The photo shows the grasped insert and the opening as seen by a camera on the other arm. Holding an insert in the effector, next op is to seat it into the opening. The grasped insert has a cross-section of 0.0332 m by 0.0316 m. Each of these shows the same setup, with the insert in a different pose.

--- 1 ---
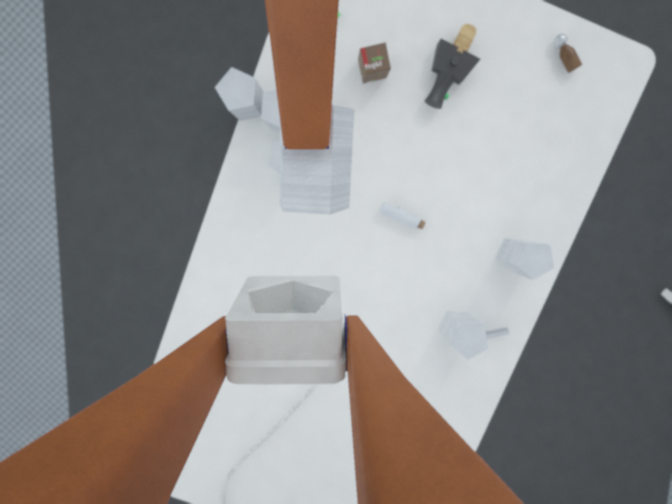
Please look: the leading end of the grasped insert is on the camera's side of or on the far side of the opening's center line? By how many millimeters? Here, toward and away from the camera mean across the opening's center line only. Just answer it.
Far side, 33.0 mm

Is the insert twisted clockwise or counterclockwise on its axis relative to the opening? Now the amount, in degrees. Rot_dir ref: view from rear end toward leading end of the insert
Clockwise, 8 deg
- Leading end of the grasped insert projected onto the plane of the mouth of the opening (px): [313, 266]
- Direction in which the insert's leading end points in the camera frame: [-0.04, 0.96, 0.28]
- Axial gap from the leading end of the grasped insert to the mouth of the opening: 28.4 mm

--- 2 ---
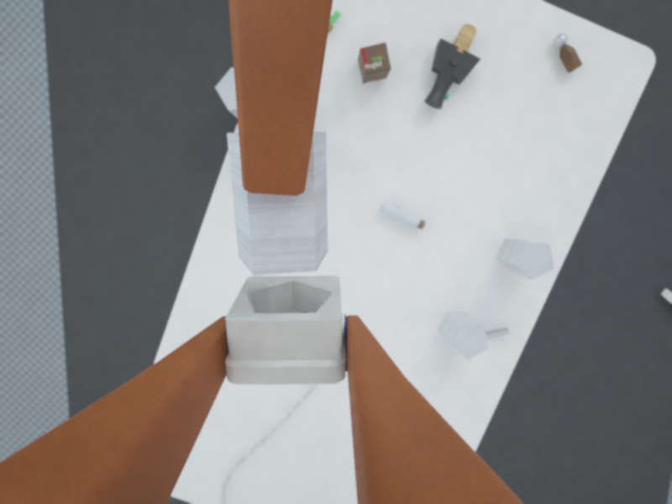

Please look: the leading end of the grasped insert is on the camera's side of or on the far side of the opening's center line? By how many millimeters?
Camera's side, 9.6 mm

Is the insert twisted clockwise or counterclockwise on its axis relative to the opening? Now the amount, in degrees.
Counterclockwise, 8 deg
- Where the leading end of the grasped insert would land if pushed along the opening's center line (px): [286, 305]
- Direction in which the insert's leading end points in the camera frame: [0.01, 0.95, 0.32]
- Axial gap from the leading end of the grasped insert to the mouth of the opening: 18.5 mm

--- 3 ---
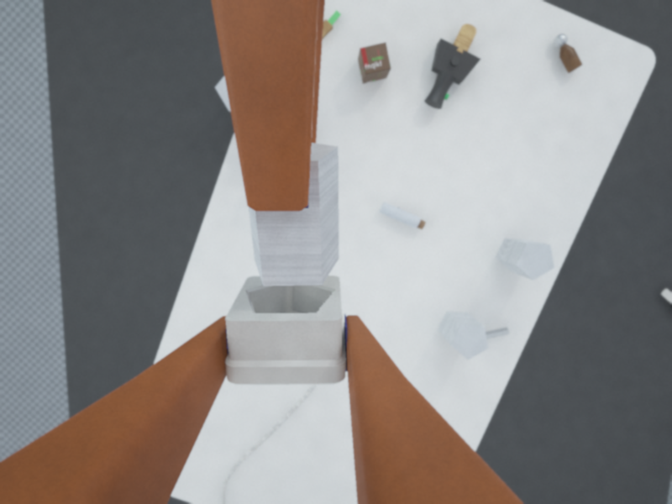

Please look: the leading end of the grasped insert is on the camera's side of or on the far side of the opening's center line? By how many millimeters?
Camera's side, 3.4 mm

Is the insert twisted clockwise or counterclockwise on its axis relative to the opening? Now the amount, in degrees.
0 deg
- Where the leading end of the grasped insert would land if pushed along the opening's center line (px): [296, 298]
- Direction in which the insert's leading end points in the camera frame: [0.01, 0.89, 0.45]
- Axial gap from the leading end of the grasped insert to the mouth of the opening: 13.5 mm

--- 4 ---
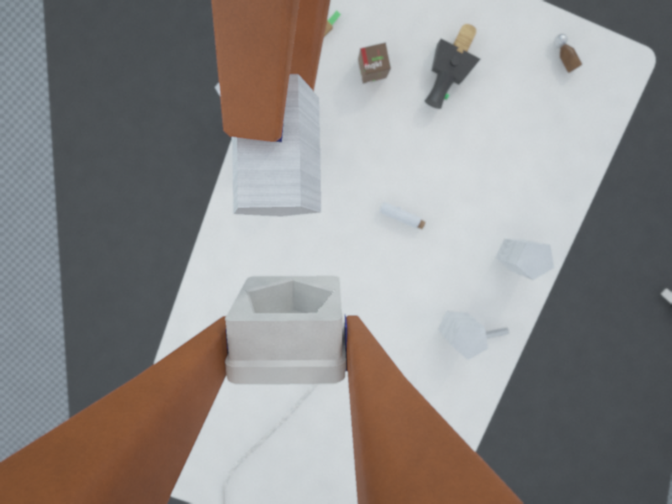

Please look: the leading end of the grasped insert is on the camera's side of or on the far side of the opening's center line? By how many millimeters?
Camera's side, 3.1 mm

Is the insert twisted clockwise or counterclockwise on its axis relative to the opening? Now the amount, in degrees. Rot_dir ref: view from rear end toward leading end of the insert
0 deg
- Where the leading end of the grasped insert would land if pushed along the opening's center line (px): [279, 299]
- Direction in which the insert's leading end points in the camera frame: [0.02, 1.00, -0.01]
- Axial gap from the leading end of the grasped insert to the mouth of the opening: 34.6 mm

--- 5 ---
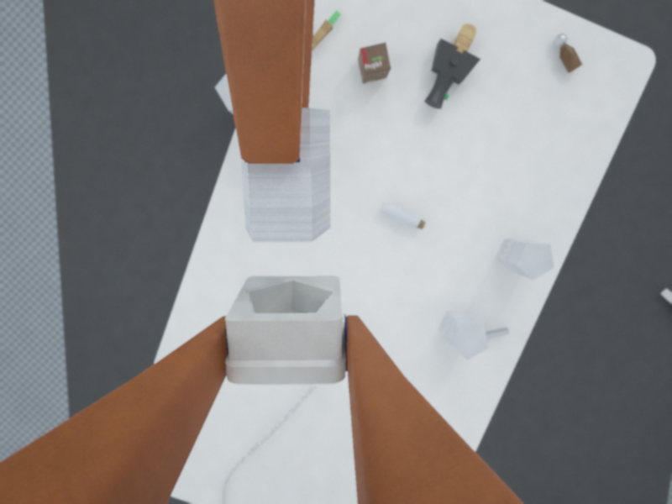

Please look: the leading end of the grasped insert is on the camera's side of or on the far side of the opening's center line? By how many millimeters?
0.0 mm

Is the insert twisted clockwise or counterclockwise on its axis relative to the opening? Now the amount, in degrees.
0 deg
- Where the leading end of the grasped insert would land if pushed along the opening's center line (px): [289, 295]
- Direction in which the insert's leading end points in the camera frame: [0.00, 0.95, 0.30]
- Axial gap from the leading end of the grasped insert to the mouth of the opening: 26.2 mm

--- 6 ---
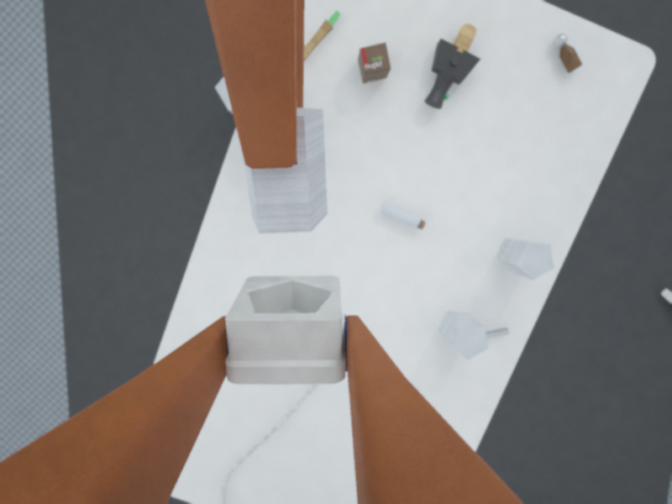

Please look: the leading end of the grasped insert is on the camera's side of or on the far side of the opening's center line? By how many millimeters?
Far side, 19.8 mm

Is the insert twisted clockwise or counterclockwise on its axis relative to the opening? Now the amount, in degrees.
0 deg
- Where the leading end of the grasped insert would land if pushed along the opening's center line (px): [290, 277]
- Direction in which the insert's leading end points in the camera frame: [0.03, 0.90, 0.43]
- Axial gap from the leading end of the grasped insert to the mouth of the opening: 26.1 mm

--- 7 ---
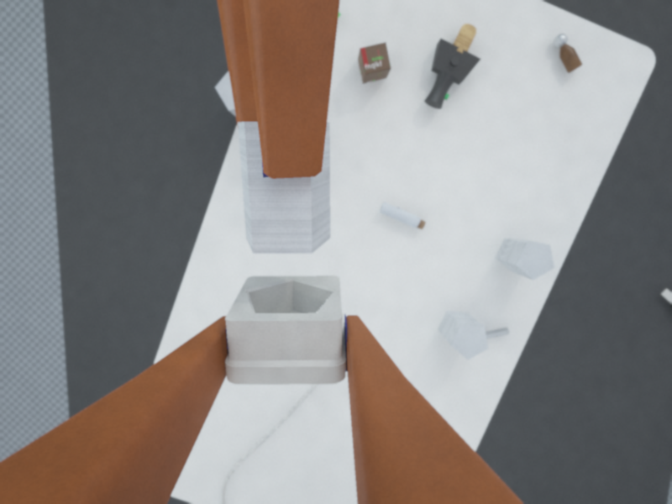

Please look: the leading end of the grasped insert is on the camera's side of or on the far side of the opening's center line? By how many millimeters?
0.0 mm

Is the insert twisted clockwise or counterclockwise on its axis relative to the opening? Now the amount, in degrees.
0 deg
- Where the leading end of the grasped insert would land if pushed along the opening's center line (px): [289, 295]
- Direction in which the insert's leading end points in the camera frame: [0.00, 0.95, 0.30]
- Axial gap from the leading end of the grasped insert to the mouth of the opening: 22.0 mm

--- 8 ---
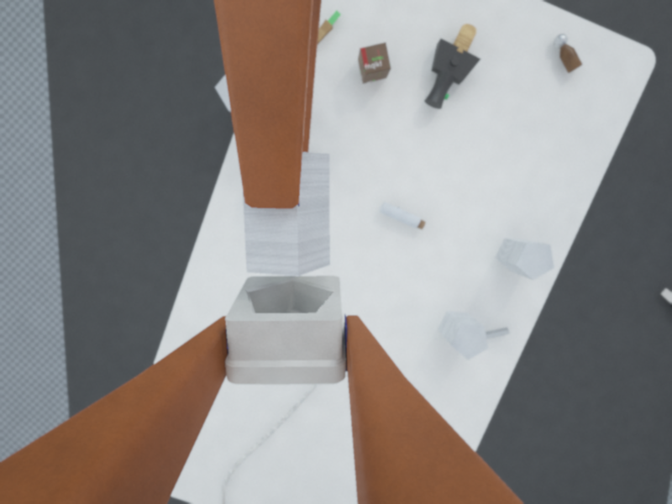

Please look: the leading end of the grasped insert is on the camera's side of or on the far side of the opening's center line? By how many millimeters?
Far side, 4.3 mm

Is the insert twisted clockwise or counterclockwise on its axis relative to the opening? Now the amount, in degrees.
Clockwise, 15 deg
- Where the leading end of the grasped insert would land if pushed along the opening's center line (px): [287, 291]
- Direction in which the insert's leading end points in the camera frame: [0.00, 0.98, 0.20]
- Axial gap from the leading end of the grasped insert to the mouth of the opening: 11.0 mm
